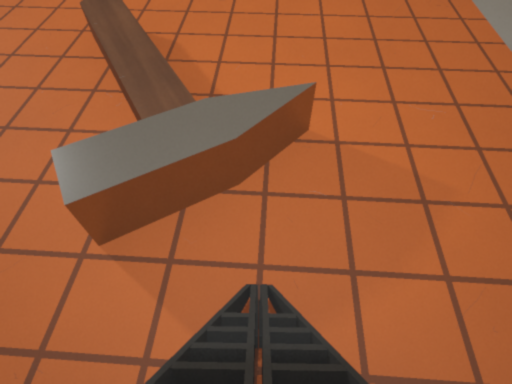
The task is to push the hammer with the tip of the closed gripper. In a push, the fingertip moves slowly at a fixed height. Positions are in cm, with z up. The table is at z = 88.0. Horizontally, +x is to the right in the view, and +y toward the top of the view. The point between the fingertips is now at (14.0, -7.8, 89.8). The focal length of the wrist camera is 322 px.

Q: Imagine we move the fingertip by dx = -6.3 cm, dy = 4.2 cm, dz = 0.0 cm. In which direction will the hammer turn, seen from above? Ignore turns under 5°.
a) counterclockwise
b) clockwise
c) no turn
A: b

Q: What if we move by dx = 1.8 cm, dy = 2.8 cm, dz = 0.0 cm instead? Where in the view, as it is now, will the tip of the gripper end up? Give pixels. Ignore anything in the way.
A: (308, 214)

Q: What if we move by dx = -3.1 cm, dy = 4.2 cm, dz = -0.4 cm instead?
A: (181, 189)

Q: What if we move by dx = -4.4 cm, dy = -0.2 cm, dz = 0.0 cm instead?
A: (115, 295)
